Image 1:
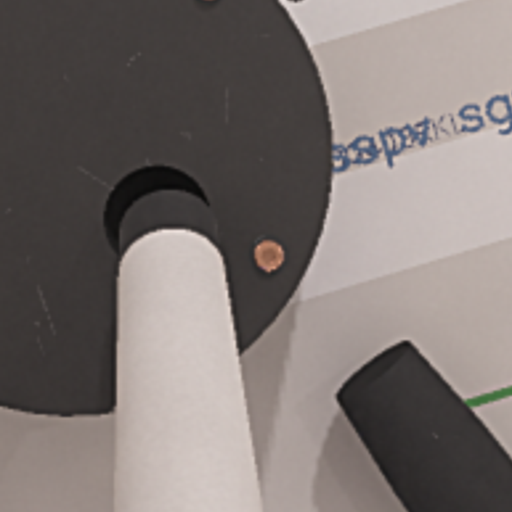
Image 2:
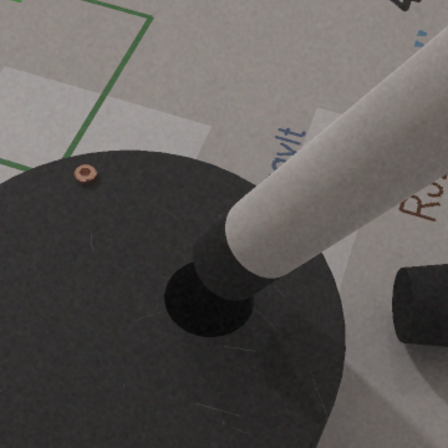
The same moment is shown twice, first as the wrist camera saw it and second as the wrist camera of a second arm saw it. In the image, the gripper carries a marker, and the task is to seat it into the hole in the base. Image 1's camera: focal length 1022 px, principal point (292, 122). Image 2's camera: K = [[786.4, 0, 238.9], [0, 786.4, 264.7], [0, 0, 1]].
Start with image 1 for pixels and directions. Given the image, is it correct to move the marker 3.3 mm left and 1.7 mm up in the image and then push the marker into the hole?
Not yet. Swing the marker's rear end 7° left and 26° up in the image, pivoting on its leading end. Then make that move, and push it straight in.
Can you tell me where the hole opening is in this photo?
(157, 218)
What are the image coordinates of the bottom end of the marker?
(168, 230)
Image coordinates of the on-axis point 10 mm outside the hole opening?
(150, 220)
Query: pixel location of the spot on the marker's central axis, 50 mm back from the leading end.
(181, 414)
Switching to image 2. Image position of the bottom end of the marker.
(226, 263)
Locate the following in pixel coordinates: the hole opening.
(209, 297)
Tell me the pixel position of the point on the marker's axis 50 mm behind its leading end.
(376, 155)
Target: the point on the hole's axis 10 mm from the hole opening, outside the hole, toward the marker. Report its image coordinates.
(211, 272)
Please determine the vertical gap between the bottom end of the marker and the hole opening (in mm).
11.0 mm
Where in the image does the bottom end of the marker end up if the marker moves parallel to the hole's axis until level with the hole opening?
(224, 290)
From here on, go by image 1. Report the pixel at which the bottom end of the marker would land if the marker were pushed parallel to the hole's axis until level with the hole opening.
(174, 227)
